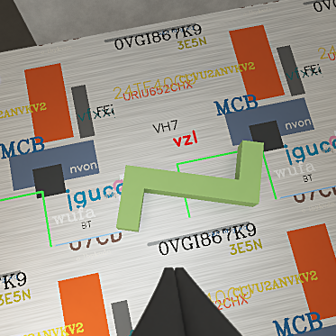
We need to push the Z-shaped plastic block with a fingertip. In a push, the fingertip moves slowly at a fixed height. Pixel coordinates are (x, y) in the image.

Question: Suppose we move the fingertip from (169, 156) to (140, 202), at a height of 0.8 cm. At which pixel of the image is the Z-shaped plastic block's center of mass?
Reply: (190, 186)

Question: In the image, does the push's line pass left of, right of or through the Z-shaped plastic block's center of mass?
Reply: Left of it

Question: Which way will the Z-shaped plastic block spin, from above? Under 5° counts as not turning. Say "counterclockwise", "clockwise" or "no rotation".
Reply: counterclockwise
